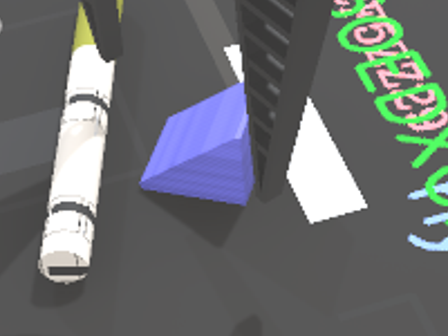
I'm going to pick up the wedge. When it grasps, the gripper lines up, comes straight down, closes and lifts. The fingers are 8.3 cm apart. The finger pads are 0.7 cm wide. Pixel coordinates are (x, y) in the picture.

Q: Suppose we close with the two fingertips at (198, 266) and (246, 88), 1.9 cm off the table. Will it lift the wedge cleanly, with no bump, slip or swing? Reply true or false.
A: true
